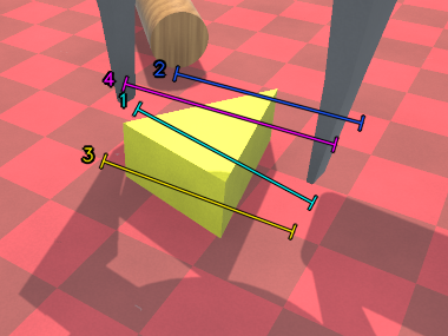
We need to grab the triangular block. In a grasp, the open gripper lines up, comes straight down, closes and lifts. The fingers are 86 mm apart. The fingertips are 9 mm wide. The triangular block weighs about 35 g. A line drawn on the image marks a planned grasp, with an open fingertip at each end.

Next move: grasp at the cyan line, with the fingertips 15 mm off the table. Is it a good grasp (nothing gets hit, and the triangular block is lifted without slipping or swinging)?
Yes.
